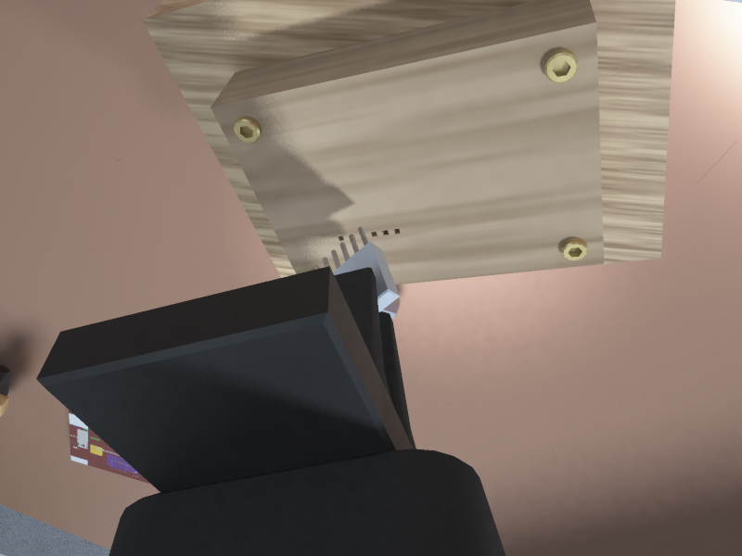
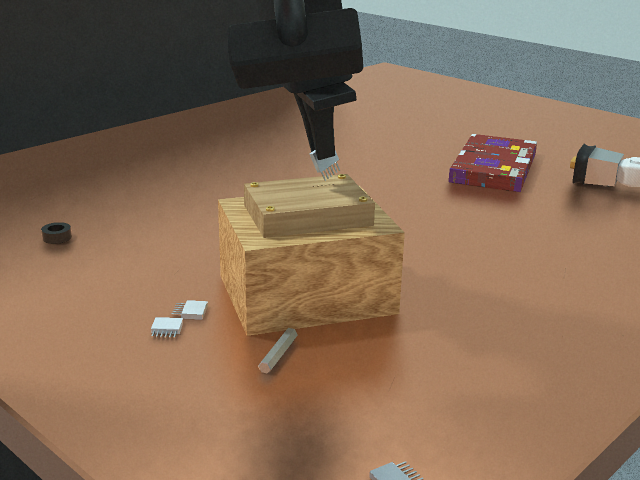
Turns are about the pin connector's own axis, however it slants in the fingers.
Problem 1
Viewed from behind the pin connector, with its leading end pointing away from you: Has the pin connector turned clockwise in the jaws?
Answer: no

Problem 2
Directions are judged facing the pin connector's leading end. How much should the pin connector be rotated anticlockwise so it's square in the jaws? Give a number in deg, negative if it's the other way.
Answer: 26.4

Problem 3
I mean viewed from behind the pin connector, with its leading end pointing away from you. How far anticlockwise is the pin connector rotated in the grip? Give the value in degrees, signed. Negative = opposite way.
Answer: 26.4

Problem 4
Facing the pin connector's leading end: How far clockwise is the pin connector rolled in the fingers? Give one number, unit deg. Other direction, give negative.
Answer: 26.4
